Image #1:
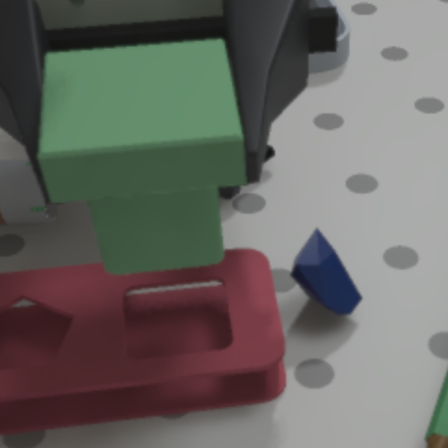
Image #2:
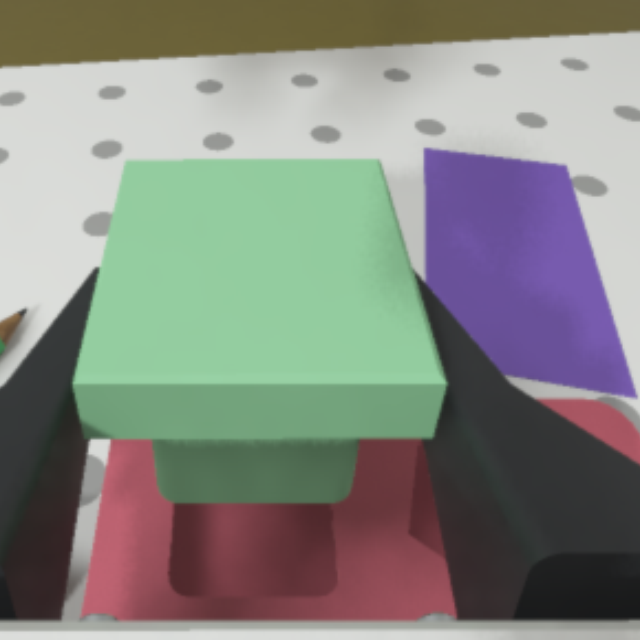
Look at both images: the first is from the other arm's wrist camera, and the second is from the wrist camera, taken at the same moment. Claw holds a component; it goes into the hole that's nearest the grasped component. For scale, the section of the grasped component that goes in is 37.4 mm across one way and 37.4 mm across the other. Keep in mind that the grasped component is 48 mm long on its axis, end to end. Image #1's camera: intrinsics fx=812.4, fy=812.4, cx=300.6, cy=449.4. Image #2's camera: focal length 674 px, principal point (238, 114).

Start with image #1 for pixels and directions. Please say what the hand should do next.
It's lined up and straight, so push it straight in.
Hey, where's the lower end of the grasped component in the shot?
(162, 233)
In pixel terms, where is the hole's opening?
(176, 316)
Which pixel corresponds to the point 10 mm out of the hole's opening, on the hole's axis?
(172, 295)
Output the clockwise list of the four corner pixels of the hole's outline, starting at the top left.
(122, 286), (224, 275), (234, 348), (124, 361)
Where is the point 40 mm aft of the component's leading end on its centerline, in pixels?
(142, 118)
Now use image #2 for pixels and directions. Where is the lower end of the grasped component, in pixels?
(253, 414)
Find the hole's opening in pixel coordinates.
(252, 506)
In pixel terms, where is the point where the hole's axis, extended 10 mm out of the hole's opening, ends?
(252, 483)
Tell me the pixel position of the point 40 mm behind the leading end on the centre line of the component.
(255, 279)
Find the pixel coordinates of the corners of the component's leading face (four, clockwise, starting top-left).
(175, 345), (327, 345), (348, 500), (161, 500)
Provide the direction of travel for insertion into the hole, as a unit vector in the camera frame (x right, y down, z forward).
[0.00, 0.84, 0.54]
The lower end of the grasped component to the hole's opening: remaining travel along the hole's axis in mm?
36.5 mm
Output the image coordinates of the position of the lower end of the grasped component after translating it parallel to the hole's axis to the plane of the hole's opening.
(251, 506)
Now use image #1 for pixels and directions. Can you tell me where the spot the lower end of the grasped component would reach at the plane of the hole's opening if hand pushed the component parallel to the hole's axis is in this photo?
(177, 316)
